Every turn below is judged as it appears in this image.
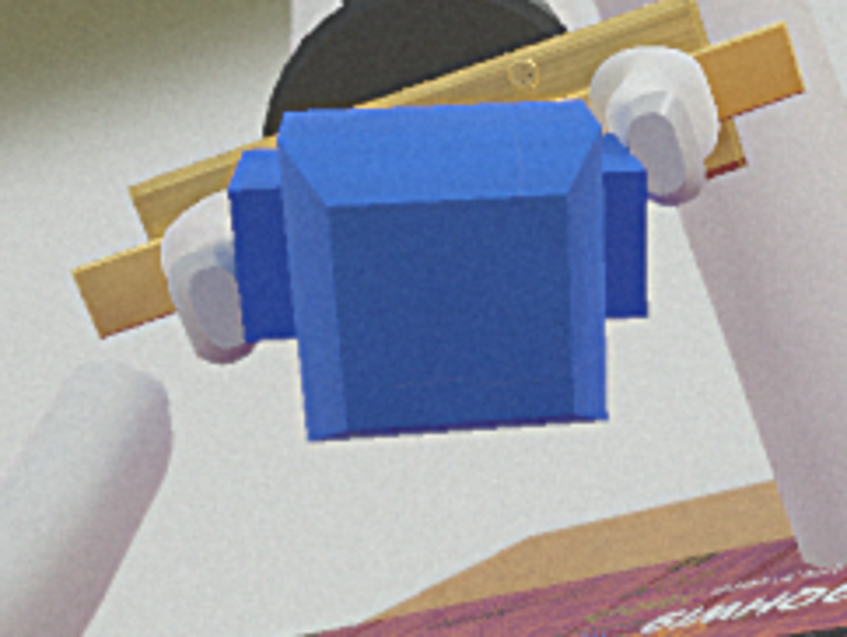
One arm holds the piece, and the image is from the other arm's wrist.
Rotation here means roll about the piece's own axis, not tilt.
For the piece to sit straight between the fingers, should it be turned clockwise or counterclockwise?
Counterclockwise

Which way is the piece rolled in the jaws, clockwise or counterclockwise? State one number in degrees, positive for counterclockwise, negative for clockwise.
-17
